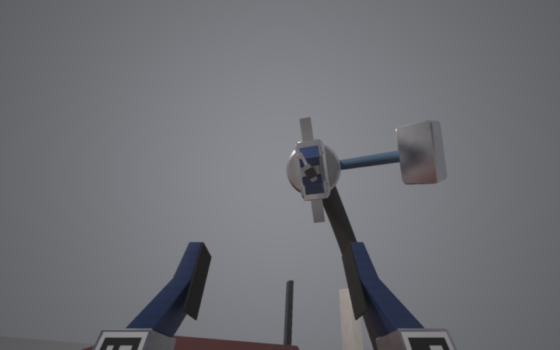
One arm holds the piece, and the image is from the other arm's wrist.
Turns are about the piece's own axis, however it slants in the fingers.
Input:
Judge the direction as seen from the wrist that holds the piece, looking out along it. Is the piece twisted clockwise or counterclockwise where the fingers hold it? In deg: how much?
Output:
20° clockwise

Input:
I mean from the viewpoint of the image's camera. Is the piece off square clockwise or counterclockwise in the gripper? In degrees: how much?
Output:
20° counterclockwise
